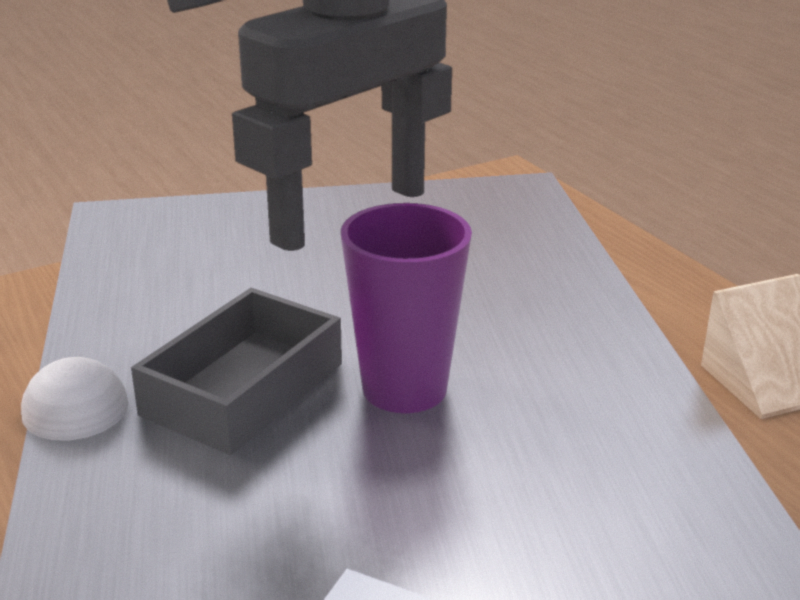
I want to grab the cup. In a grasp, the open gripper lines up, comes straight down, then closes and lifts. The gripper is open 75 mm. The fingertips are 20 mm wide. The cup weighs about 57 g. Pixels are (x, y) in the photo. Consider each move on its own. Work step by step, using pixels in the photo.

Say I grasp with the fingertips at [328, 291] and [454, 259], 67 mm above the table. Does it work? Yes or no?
Way in: clear.
The fingers overlap it by 30 mm from their tips.
Width at the pads: 64 mm
Once gripped, the pads press on it about 10° from head-on.
Weight: about 57 g
Center of mass: [405, 315], 10 mm horizontally from the middle of where it's gripped
The pads can hold that.
Answer: Yes

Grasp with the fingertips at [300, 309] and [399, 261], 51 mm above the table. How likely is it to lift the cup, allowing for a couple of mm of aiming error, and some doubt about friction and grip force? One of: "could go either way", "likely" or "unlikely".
Way in: clear.
The fingers overlap it by 46 mm from their tips.
They meet a corner or a slope.
That's too steep for friction to hold.
Answer: unlikely

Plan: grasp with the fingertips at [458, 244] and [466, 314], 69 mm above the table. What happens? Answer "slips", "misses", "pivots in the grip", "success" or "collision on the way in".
Way in: clear.
The fingers overlap it by 28 mm from their tips.
They meet a corner or a slope.
That's too steep for friction to hold.
Answer: slips
